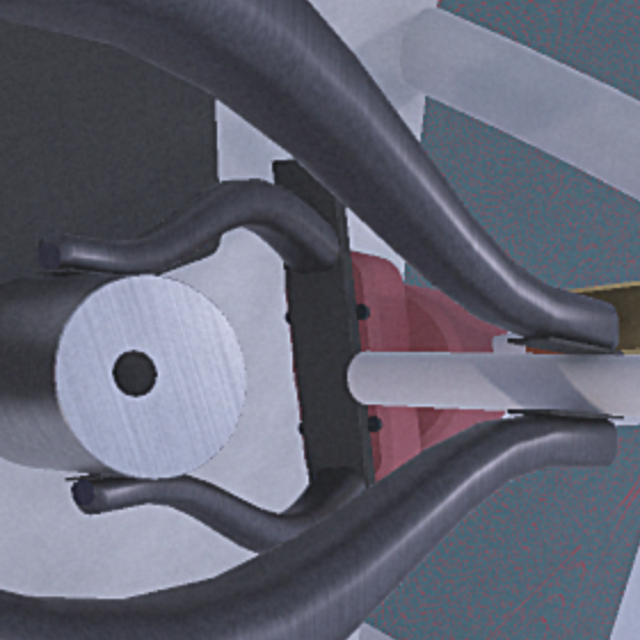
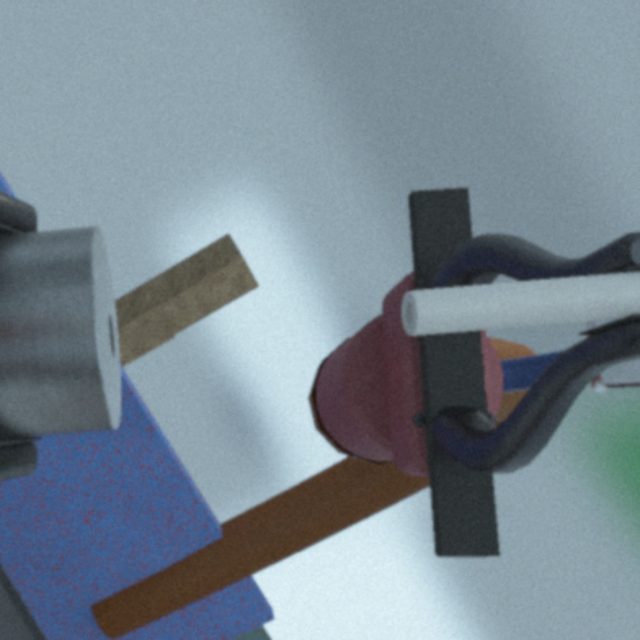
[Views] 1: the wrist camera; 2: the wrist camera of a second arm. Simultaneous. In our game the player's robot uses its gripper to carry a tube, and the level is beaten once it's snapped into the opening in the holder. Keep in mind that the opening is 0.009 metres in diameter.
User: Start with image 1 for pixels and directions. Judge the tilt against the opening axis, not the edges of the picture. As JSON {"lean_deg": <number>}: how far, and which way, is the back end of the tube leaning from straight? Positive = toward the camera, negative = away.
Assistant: {"lean_deg": 2.1}
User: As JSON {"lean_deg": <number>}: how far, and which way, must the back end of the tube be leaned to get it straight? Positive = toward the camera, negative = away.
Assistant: {"lean_deg": -2.1}
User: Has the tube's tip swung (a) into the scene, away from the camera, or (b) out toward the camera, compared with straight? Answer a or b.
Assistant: a
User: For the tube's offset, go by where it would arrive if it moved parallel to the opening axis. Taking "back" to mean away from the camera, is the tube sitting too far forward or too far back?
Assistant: too far forward
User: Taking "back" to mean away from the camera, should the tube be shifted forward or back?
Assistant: back
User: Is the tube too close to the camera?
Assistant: Yes.
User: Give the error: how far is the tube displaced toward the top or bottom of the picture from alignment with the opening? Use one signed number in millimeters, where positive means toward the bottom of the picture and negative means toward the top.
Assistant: -1 mm
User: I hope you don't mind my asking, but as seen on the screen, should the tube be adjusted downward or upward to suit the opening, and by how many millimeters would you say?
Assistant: Downward, 1 mm
